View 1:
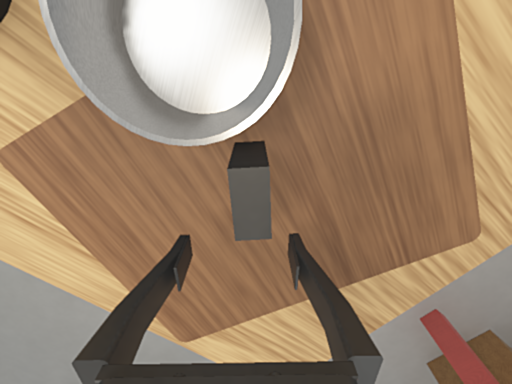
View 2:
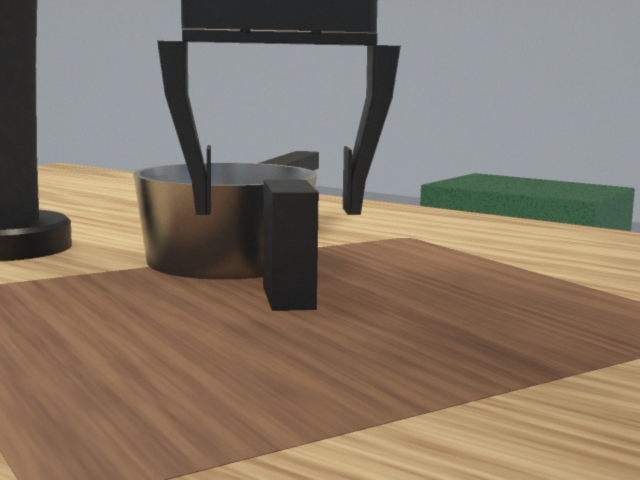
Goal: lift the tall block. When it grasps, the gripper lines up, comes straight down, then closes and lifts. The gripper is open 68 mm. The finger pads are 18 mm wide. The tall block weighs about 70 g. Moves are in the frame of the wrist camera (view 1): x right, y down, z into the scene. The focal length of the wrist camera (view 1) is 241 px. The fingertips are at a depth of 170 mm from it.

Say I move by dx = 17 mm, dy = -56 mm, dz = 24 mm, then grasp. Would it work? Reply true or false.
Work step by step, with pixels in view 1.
Open fingertips: [220, 169] and [305, 168]
Their height above the table: 10 mm
Way in: clear.
The fingers overlap it by 54 mm from their tips.
Width at the pads: 24 mm
Once gripped, the pads press on it head-on.
Weight: about 70 g
Center of mass: [251, 185], 5 mm horizontally from the middle of where it's gripped
The pads can hold that.
Answer: true

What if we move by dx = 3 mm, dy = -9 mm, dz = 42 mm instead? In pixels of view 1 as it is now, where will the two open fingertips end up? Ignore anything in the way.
[208, 224] and [285, 223]

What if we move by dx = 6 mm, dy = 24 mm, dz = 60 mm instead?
[214, 256] and [286, 255]
